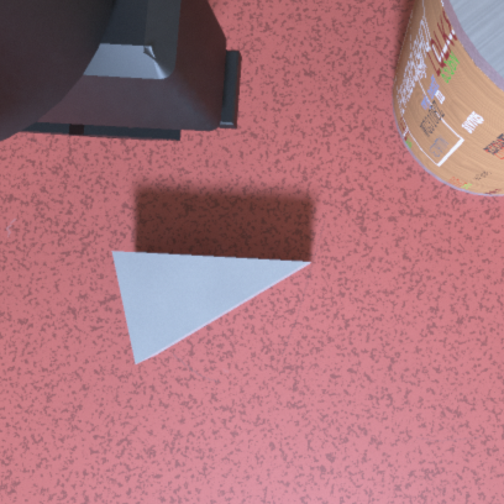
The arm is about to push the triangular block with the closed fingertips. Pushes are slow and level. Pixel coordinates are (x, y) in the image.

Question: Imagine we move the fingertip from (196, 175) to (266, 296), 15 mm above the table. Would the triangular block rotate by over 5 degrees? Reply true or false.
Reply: true

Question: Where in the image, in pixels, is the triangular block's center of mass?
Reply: (193, 290)
